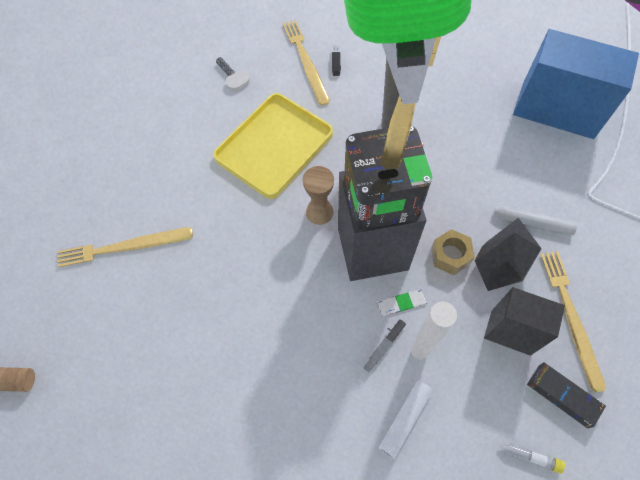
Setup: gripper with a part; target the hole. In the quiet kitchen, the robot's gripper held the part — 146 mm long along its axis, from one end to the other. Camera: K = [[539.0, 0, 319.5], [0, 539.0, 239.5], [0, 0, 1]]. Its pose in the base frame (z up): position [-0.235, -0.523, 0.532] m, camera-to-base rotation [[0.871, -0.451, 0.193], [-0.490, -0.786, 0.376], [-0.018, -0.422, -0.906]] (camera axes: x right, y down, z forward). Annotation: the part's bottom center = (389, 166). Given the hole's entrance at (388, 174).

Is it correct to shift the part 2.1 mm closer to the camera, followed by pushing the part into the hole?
No. Swing the part's top 3° left, pivoting on its bottom. Roll it 12° counterclockwise, as seen from its top. Then make that move, and slide it straight in.

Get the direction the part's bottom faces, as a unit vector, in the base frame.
[-0.05, 0.01, -1.00]

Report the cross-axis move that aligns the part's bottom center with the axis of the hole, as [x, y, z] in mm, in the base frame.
[-1.5, -1.5, 0.0]

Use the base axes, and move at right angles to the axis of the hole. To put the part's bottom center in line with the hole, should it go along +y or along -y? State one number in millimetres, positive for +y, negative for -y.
-1.5

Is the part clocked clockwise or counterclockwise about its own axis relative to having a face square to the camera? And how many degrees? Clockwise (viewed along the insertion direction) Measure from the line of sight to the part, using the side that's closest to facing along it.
counterclockwise, 15°
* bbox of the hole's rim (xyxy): [377, 168, 398, 179]
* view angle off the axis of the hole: 32°
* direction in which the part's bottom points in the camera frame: [-0.03, 0.43, 0.90]
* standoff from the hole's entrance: 7.2 mm
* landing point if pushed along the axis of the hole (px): (388, 171)
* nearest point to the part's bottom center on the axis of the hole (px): (389, 169)
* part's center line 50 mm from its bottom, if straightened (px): (396, 126)
